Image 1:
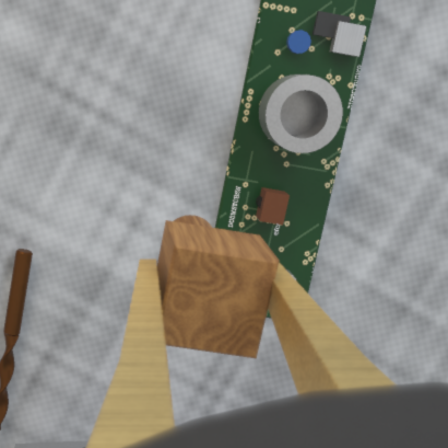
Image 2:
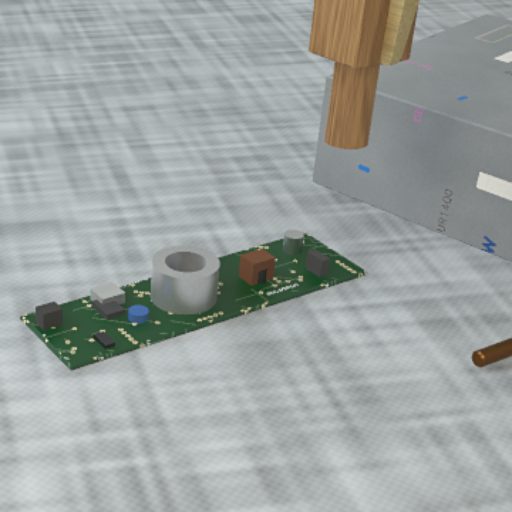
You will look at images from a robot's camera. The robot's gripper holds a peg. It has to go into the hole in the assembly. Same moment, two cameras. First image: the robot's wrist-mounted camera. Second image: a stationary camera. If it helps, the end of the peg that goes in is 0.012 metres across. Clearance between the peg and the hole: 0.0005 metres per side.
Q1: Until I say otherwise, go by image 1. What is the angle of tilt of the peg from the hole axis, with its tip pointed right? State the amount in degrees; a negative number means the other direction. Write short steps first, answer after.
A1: Tip at (189, 240)
30 mm back along its center line: (207, 281)
If it were straight, that would be at (200, 273)
The difference has a component of 7.4 px right
At about 5.24 px/mm, that's 7.4 / 5.24 = 1.4 mm
Its rear end leans asin(1.4 / 30) = 3° that way, so its tip points left
Answer: -3

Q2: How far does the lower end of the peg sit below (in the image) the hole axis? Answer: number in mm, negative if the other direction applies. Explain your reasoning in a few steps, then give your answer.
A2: Tip at (189, 240), hole at (304, 114)
Gap along the axis ≈ 44.1 mm
Pushed straight in, it lands at (178, 207)
Its miss has a component of 93.4 px down in the image
Scale that way ≈ 3.64 px/mm
Offset = 93.4 / 3.64 = 25.7 mm
Answer: 25.7

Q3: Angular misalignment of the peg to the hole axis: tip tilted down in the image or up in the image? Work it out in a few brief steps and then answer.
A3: Tip at (189, 240)
30 mm back along its center line: (207, 281)
If it were straight, that would be at (200, 273)
The difference has a component of 8.3 px down in the image
At about 5.08 px/mm, that's 8.3 / 5.08 = 1.6 mm
Its rear end leans asin(1.6 / 30) = 3° that way, so its tip points up in the image
Answer: up

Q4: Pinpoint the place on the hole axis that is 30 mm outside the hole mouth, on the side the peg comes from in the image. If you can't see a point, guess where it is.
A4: (330, 121)

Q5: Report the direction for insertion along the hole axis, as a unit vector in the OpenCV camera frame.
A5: [0.00, -0.23, 0.97]

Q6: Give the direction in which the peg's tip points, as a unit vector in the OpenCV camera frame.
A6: [-0.05, -0.29, 0.96]

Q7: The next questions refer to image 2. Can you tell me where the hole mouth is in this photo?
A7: (185, 261)

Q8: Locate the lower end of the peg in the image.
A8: (346, 141)

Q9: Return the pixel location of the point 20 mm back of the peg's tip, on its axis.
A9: (356, 71)

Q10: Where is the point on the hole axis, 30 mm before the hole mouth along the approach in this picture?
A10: (191, 172)

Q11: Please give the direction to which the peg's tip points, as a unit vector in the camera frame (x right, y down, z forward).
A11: [-0.01, 0.87, 0.49]

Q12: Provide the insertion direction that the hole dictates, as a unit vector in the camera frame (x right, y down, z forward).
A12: [0.00, 0.83, 0.55]

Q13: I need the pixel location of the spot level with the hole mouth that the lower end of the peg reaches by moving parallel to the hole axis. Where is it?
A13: (325, 278)

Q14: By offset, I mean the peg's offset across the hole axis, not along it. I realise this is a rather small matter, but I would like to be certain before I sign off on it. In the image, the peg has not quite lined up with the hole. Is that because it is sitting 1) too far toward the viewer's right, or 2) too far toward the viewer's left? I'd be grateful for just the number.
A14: 1

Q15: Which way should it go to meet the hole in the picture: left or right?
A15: Left
